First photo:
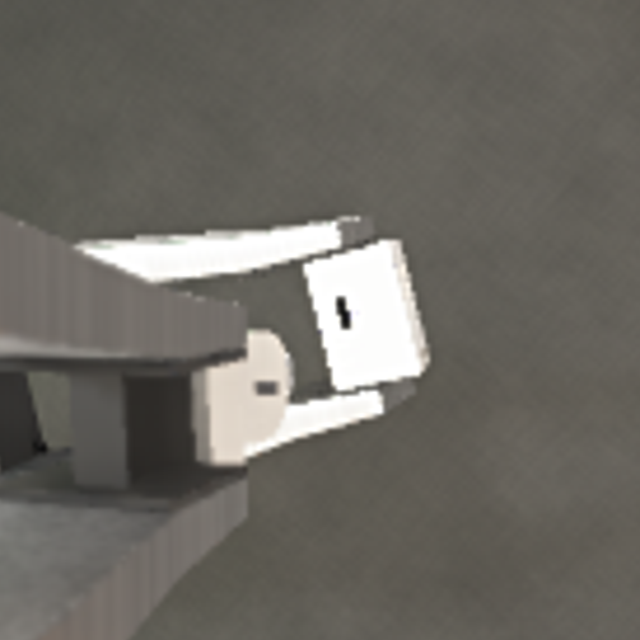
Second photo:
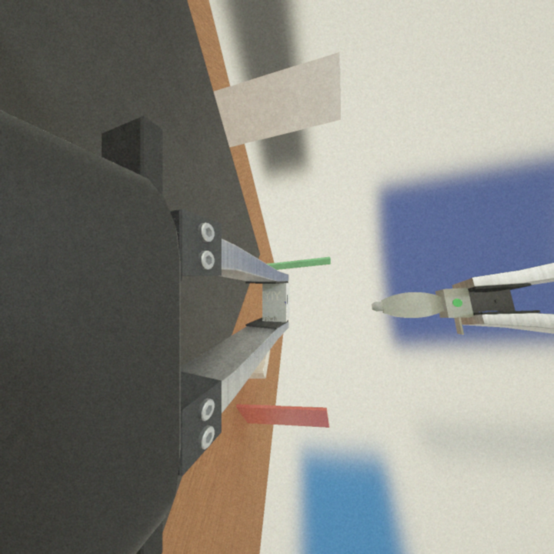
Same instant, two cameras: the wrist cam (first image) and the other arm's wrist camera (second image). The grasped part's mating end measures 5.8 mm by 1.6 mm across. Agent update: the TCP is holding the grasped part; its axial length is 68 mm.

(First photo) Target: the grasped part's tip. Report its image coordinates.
(289,373)
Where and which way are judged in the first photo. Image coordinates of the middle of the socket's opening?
(343,313)
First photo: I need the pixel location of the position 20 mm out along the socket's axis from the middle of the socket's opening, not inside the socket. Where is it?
(324,325)
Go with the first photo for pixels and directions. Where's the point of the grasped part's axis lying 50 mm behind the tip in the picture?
(165,409)
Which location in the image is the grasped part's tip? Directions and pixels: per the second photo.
(371,306)
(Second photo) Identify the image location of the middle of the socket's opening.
(287,299)
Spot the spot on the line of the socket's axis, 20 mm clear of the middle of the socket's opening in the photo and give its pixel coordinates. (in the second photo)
(317,300)
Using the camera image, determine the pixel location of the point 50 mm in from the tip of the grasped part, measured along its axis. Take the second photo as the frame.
(467,302)
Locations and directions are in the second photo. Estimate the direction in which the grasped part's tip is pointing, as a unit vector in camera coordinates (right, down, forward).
[-0.96, 0.09, 0.26]
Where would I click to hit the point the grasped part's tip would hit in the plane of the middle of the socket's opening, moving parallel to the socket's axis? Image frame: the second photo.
(287,304)
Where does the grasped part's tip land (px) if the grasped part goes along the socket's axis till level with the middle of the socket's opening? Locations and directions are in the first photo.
(348,331)
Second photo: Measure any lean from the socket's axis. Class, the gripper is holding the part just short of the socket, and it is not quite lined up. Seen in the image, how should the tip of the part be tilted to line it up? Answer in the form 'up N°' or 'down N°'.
up 4°
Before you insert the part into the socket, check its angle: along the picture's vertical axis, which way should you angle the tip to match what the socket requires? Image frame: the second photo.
Up
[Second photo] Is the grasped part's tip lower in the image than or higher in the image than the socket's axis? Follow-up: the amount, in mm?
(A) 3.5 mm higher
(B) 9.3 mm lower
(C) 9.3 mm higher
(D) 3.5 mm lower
D
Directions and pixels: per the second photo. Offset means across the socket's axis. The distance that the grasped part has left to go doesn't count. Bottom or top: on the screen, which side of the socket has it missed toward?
bottom
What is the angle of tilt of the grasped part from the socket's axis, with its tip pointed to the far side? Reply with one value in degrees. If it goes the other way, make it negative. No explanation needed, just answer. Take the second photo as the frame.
4
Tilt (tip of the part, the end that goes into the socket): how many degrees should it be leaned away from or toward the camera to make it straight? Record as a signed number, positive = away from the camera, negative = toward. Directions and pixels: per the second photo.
-4°
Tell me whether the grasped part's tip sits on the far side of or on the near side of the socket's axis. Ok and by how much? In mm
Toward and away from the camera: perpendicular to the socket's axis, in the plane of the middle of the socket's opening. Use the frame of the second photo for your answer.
Far side, 0.5 mm
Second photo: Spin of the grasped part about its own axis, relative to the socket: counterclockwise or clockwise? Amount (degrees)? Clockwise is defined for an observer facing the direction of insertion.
Unclear from this view: probably between 38° clockwise and 2° clockwise. I'd look again from closer, or from another side.
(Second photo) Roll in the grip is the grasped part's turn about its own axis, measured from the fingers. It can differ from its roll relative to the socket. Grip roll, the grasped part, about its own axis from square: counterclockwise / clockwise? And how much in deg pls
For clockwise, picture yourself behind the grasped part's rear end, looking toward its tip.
Unclear from this view: probably between 26° clockwise and 11° counterclockwise. I'd look again from closer, or from another side.
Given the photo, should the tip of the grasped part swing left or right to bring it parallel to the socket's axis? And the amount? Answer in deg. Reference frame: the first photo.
Left, 5°
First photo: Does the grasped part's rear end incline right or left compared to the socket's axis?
Left
